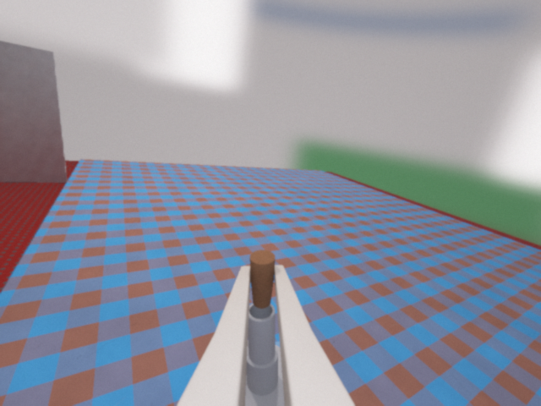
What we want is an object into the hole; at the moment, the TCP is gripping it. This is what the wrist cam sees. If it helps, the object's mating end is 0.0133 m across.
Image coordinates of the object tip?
(261, 301)
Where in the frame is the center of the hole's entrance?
(260, 310)
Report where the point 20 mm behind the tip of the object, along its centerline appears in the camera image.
(262, 274)
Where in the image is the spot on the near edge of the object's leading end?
(261, 308)
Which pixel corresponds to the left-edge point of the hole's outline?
(249, 310)
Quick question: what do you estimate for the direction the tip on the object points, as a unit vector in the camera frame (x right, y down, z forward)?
[-0.03, 0.93, 0.37]
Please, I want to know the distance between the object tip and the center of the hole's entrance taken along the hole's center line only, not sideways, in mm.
2
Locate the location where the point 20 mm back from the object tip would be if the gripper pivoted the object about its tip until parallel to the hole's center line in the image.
(261, 273)
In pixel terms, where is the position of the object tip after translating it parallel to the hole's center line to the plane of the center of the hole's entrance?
(261, 305)
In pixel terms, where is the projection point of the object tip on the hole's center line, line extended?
(260, 307)
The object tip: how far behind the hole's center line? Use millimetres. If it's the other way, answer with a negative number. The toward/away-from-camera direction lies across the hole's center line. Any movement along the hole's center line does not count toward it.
+5
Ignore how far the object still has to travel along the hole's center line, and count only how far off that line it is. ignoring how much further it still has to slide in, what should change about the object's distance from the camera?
make it closer
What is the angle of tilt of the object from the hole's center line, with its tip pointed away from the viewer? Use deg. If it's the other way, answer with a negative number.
+3.6
